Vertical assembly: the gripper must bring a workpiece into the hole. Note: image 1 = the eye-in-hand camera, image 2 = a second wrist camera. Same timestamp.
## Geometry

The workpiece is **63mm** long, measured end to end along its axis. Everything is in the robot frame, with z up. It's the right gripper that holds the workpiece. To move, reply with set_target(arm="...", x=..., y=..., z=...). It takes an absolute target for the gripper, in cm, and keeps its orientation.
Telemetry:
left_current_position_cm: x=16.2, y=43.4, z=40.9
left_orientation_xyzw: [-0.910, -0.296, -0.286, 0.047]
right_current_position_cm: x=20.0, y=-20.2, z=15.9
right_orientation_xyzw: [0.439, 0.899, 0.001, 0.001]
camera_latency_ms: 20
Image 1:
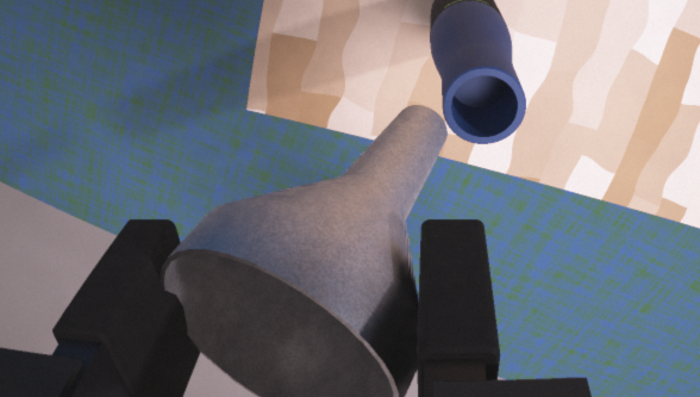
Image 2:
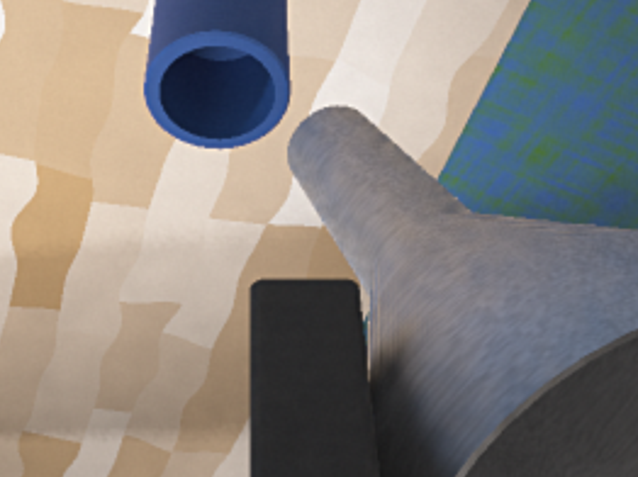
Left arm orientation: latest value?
[-0.910, -0.296, -0.286, 0.047]
